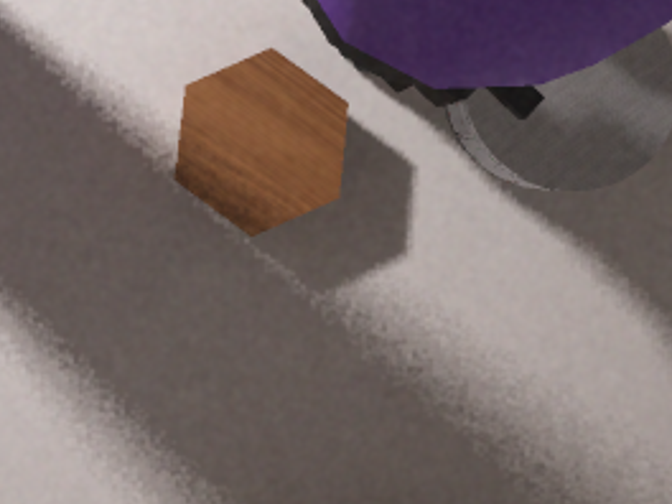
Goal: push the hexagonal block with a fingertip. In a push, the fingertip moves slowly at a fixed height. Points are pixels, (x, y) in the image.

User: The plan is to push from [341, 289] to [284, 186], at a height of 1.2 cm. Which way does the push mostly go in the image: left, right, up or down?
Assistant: up

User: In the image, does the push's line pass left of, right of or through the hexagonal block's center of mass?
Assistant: Through it

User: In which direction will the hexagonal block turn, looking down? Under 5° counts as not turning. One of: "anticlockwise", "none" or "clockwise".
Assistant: none
